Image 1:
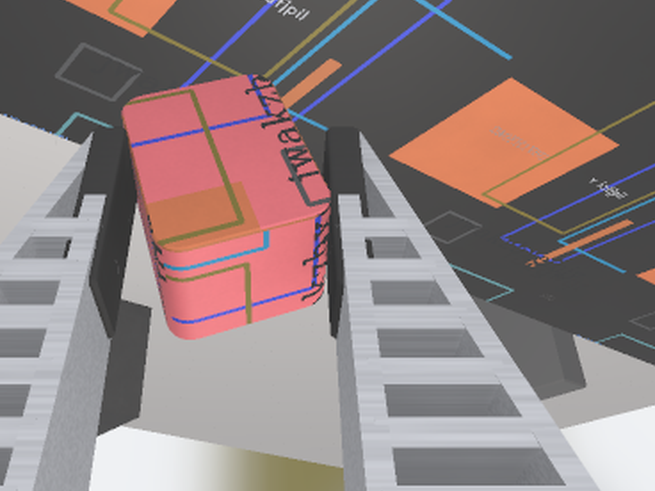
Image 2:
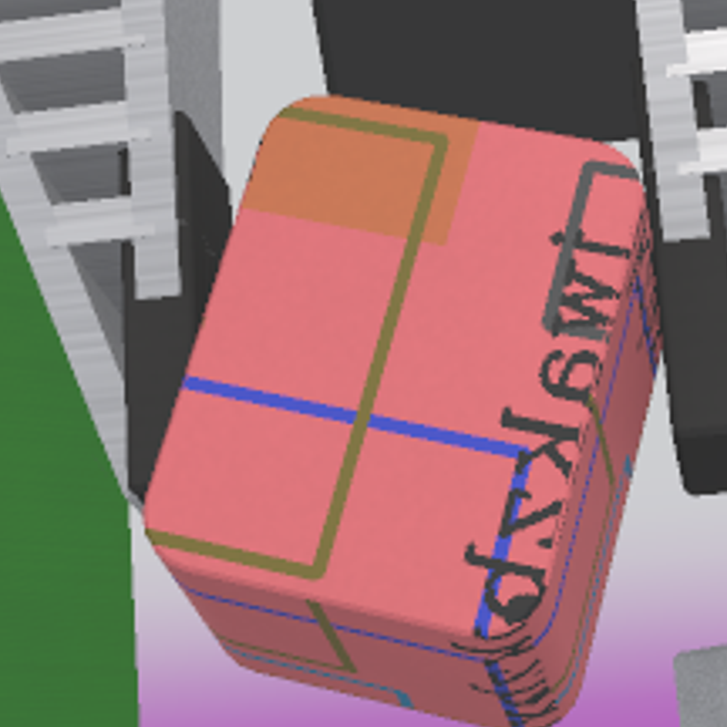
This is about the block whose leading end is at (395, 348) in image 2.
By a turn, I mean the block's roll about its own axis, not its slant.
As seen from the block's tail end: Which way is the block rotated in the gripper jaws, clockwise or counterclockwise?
counterclockwise

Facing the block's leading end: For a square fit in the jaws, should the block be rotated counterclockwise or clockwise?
counterclockwise
